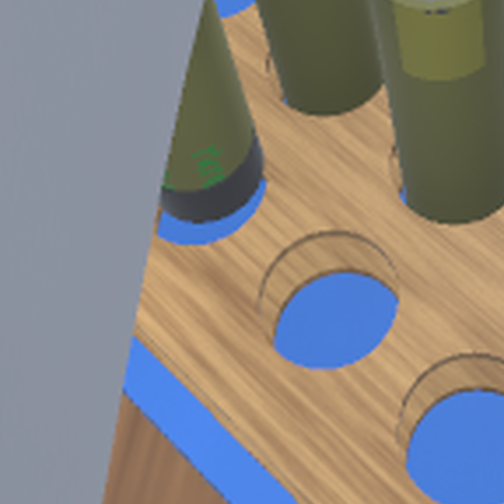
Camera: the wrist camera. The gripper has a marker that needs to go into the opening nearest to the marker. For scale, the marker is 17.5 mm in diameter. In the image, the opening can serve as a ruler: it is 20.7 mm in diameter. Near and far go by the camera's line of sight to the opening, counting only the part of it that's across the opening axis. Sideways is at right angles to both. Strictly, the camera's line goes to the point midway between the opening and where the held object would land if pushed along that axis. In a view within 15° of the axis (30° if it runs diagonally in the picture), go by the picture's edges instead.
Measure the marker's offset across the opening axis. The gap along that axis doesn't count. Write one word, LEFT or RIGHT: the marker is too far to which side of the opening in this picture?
RIGHT
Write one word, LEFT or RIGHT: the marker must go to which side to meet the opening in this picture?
LEFT
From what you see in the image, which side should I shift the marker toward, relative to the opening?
The left
